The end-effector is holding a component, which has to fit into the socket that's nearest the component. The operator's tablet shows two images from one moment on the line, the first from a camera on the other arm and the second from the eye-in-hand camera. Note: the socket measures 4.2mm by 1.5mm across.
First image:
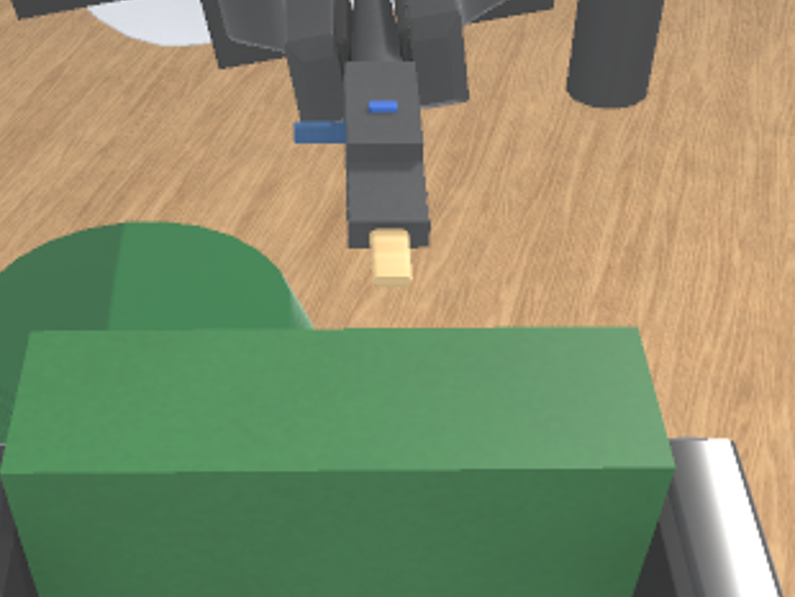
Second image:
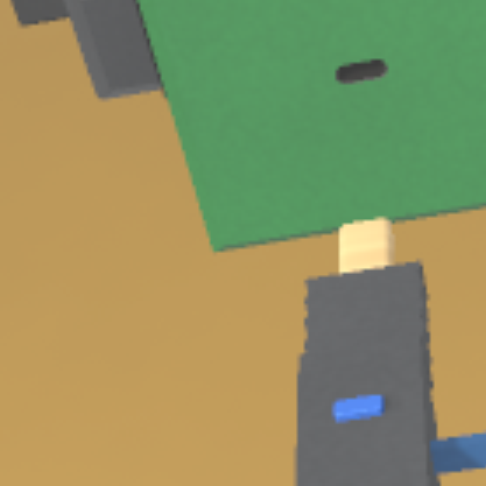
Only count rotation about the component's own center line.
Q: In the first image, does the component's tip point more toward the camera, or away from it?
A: Toward
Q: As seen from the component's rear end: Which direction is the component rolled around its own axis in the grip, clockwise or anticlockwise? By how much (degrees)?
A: 10 deg anticlockwise
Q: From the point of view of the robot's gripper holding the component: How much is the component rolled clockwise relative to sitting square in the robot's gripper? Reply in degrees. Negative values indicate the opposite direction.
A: -10
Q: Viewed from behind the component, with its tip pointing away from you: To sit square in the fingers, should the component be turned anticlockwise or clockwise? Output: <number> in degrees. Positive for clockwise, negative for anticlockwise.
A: 10
